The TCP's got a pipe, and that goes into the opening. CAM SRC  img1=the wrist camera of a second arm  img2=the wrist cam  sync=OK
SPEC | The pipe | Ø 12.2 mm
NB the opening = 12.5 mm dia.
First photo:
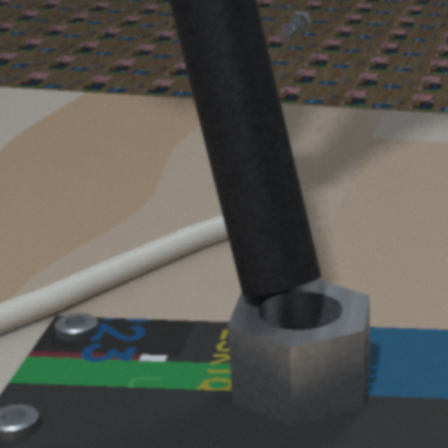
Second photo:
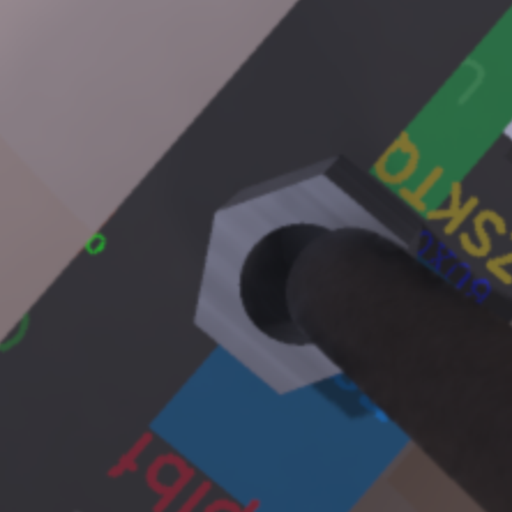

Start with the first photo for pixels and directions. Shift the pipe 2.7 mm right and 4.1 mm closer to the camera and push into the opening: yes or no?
No. Swing the pipe's back end 11° right and 17° closer to the camera, pivoting on its tip. Then make that move, and push it straight in.
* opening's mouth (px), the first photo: [300, 310]
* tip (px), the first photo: [281, 284]
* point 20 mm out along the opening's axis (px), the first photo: [296, 183]
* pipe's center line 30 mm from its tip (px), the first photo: [233, 86]
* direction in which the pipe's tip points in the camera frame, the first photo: [0.21, 0.96, 0.18]
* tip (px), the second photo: [347, 287]
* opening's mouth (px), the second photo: [301, 284]
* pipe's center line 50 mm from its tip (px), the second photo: [480, 397]
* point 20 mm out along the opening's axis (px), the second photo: [265, 329]
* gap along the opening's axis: 2.3 mm
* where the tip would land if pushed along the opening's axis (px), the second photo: [350, 282]
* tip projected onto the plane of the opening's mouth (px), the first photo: [282, 298]
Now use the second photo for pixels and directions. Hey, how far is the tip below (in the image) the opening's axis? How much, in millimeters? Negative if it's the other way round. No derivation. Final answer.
-0.1
